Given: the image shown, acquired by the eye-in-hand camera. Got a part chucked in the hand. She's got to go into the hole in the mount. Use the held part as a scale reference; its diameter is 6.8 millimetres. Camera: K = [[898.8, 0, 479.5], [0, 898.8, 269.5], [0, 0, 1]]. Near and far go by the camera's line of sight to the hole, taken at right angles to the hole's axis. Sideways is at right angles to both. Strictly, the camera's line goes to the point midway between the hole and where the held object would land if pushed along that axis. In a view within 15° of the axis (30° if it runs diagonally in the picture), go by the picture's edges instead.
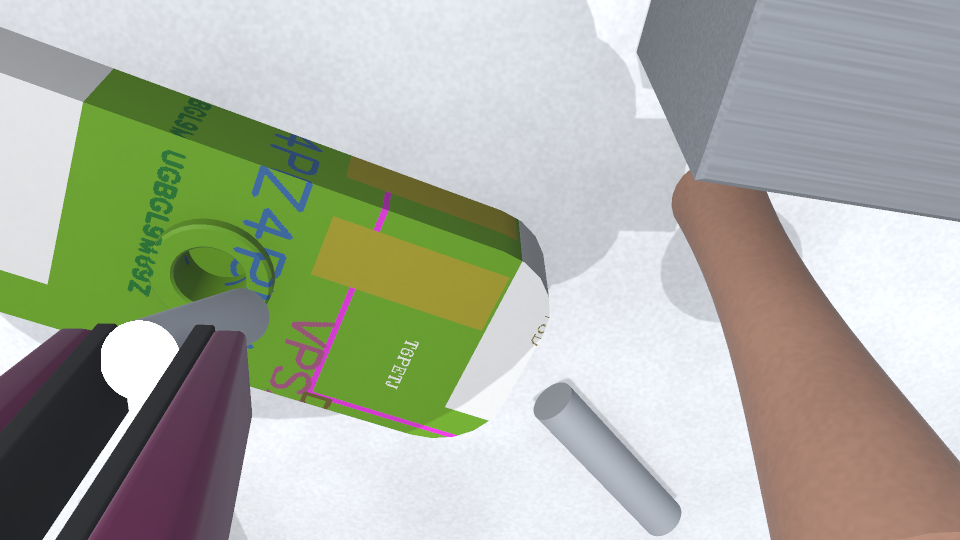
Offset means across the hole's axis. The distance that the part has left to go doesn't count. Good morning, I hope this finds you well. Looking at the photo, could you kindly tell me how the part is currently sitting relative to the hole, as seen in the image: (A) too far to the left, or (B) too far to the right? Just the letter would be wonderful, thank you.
B

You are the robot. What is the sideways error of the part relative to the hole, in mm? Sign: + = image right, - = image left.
+5.1 mm

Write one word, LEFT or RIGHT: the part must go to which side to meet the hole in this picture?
LEFT

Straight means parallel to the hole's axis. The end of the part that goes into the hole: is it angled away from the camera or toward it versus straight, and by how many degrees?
Away from the camera, 27°

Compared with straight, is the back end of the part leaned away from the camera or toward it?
Toward the camera

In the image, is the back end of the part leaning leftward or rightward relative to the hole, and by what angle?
Leftward, 13°
